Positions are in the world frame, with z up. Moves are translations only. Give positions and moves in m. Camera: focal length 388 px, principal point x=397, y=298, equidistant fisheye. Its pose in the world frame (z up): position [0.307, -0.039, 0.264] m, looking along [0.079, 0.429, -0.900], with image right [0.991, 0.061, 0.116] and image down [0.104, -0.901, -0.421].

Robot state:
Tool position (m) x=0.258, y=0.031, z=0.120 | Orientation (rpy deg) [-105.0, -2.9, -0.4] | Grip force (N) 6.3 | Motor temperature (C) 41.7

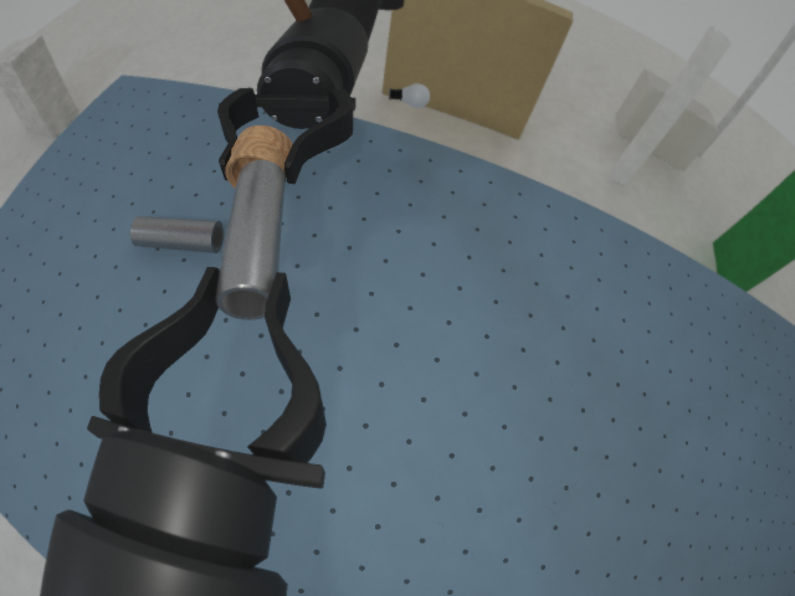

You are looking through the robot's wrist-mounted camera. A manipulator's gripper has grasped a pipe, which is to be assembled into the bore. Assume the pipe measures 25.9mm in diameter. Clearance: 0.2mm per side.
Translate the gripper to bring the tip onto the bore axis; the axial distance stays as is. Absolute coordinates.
x=0.252, y=0.031, z=0.118
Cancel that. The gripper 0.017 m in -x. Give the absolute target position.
x=0.241, y=0.031, z=0.120
